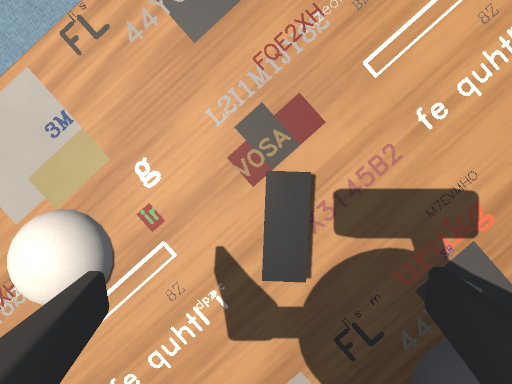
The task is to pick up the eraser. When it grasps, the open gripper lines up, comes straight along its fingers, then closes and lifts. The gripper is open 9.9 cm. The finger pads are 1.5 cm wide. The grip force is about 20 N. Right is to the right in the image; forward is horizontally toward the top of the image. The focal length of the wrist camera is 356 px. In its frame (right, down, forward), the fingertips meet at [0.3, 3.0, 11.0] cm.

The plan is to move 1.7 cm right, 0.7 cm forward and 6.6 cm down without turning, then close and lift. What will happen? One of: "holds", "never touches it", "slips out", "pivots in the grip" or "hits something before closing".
never touches it
